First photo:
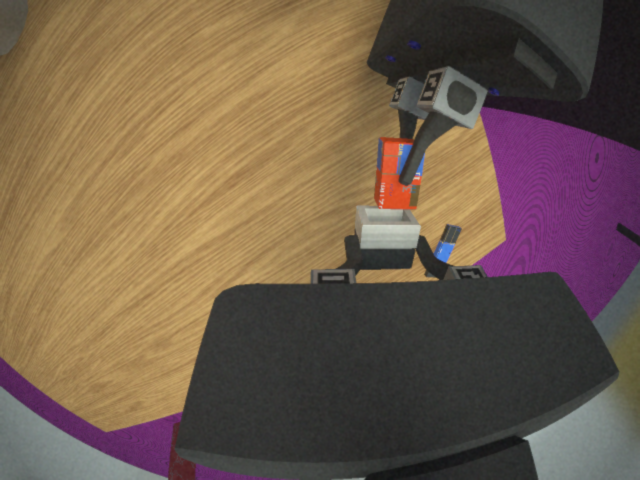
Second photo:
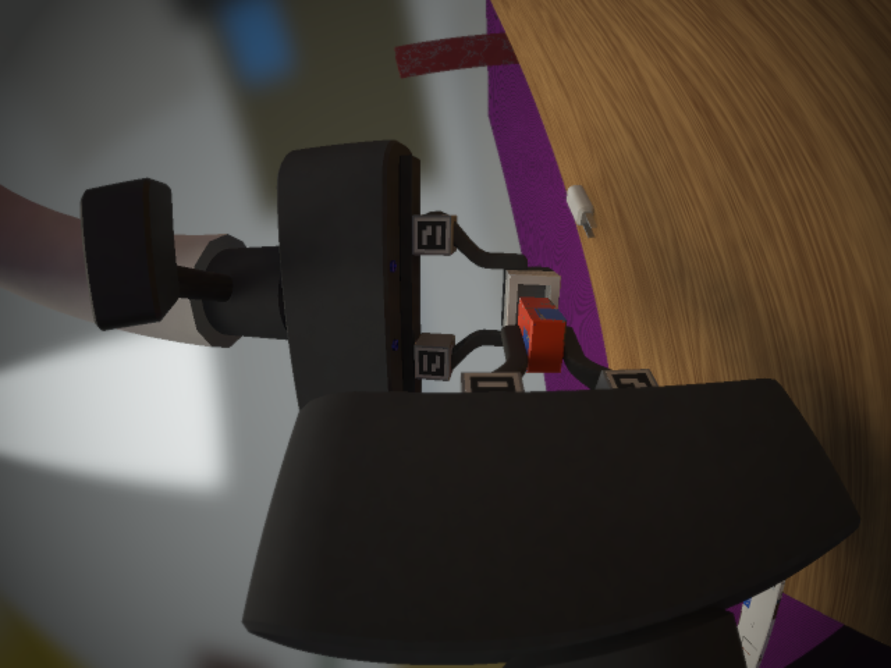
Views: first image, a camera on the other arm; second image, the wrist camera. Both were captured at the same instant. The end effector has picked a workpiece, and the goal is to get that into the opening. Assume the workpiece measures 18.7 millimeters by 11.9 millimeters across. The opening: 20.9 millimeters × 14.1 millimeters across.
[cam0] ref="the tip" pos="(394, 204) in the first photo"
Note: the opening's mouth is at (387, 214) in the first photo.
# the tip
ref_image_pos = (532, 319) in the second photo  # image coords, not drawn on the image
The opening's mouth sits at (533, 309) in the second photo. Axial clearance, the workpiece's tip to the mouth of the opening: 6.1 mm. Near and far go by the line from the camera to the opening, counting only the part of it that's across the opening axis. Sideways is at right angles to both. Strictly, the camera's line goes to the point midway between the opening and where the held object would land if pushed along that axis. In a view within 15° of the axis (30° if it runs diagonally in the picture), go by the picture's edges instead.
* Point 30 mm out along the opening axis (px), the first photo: (393, 156)
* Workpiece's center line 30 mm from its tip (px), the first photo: (401, 144)
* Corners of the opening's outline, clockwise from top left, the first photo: (364, 208), (403, 209), (411, 221), (369, 221)
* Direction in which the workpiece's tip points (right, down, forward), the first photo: [0.00, 0.85, 0.53]
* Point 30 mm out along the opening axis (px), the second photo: (546, 332)
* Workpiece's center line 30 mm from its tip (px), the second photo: (545, 345)
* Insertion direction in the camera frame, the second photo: [0.06, -0.32, 0.94]
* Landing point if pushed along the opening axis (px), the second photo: (530, 315)
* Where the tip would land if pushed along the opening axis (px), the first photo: (393, 215)

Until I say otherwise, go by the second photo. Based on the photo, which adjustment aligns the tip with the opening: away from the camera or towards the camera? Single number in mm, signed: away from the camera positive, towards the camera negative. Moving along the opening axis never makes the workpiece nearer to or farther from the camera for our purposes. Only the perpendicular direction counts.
-1.7

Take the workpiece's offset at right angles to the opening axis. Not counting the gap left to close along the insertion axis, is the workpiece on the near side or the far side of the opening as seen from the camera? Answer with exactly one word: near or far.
far

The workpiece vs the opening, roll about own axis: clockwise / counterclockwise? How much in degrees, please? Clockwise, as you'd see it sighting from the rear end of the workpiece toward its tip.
0°

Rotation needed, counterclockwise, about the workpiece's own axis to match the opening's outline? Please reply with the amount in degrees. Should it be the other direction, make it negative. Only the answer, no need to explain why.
0

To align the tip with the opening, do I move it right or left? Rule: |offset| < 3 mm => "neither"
neither

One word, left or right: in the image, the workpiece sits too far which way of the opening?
left
